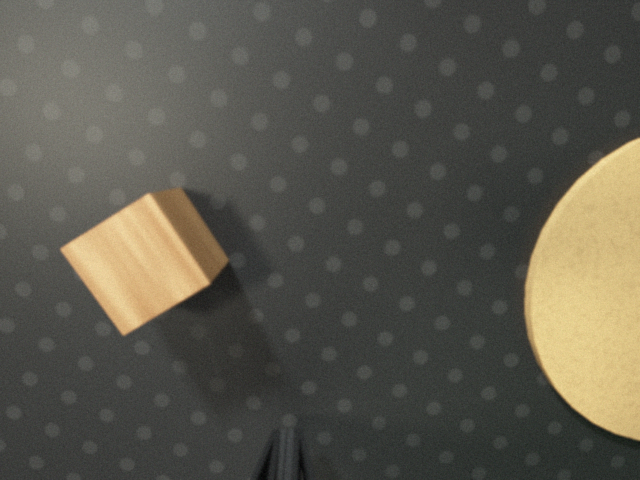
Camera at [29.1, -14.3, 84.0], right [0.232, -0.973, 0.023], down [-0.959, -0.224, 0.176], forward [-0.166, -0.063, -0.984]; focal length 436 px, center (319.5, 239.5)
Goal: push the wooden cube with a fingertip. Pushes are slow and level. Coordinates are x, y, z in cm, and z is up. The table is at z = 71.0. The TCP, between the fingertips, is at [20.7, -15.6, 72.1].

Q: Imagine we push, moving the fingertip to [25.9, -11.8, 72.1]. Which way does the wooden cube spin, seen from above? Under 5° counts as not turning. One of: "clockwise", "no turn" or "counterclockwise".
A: counterclockwise

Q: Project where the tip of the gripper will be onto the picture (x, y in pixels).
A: [196, 252]

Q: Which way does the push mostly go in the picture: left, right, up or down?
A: up
